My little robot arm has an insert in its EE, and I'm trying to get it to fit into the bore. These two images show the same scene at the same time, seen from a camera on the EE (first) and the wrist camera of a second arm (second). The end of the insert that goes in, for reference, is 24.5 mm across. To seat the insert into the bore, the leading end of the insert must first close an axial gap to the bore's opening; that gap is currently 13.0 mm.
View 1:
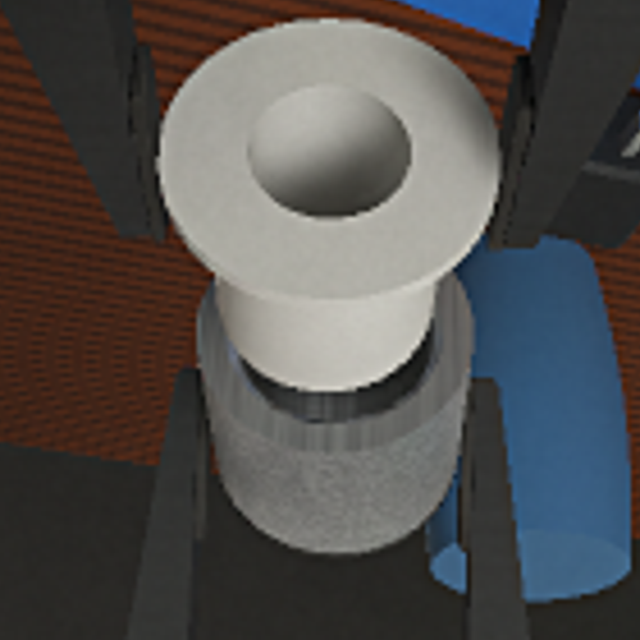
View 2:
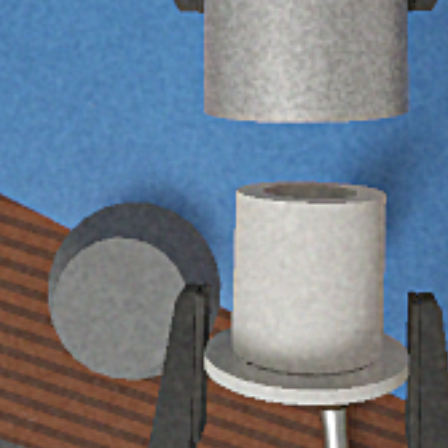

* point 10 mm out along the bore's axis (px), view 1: [333, 281]
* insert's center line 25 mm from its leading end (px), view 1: [329, 164]
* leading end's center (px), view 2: [311, 191]
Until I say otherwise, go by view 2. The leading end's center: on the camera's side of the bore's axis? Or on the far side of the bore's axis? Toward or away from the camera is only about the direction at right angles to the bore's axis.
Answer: camera's side
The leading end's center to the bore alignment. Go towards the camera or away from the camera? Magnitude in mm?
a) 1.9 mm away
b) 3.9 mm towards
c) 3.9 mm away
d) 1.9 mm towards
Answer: c
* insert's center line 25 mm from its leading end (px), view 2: [307, 347]
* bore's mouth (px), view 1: [334, 327]
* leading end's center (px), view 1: [325, 294]
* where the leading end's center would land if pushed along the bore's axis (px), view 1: [327, 354]
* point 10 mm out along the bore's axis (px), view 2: [306, 168]
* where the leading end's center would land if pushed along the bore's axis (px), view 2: [310, 112]
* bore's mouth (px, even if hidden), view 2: [306, 109]
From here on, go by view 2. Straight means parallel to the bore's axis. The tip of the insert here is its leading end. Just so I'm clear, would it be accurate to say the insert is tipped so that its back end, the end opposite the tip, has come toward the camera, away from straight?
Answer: Yes
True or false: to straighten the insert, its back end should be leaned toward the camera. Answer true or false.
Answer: false
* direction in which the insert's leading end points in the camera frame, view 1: [0.00, 0.52, 0.86]
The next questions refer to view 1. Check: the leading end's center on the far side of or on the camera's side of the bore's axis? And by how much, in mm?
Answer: camera's side, 3.9 mm
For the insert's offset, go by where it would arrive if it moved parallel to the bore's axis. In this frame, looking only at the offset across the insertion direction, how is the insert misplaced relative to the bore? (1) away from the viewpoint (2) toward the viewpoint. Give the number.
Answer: 2
